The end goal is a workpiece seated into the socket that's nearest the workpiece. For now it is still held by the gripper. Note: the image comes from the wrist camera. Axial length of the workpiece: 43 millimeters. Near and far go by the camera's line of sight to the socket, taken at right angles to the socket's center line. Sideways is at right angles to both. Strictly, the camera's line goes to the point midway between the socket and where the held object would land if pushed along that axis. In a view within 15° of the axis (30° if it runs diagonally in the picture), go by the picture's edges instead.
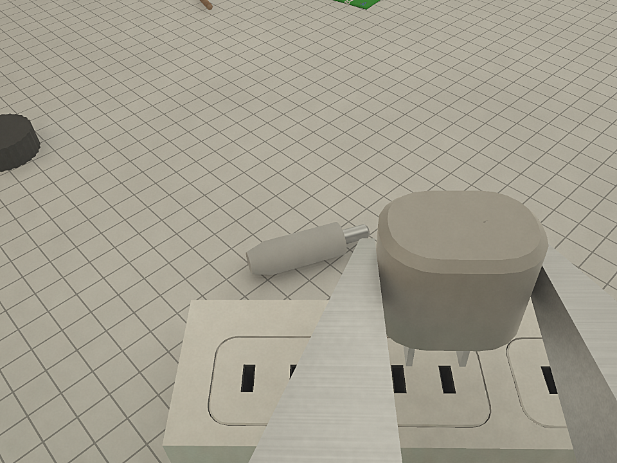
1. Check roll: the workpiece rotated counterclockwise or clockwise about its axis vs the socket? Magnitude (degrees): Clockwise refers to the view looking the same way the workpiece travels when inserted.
clockwise, 1°
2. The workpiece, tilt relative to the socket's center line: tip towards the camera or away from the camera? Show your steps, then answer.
Tip at (433, 356)
30 mm back along its center line: (451, 271)
If it were straight, that would be at (456, 279)
The difference has a component of 6.7 px away from the camera
At about 3.64 px/mm, that's 6.7 / 3.64 = 1.8 mm
Its top leans asin(1.8 / 30) = 3° that way, so its tip points towards the camera
Final answer: towards
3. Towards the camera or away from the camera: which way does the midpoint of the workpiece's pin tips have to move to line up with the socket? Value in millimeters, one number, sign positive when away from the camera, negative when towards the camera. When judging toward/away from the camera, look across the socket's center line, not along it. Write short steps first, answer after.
Tip at (433, 356), socket at (422, 379)
Gap along the axis ≈ 13.2 mm
Pushed straight in, it lands at (425, 382)
Its miss has a component of 2.4 px towards the camera
Scale that way ≈ 3.34 px/mm
Offset = 2.4 / 3.34 = 0.7 mm
Final answer: 0.7
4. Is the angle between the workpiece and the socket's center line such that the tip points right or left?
right
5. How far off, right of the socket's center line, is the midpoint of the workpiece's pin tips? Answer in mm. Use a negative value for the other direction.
1.0
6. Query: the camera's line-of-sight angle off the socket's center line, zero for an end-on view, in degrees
30°
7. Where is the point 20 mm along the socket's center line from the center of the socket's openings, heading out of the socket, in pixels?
(434, 337)
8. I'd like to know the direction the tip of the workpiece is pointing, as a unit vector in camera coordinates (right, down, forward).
[0.04, 0.75, 0.66]
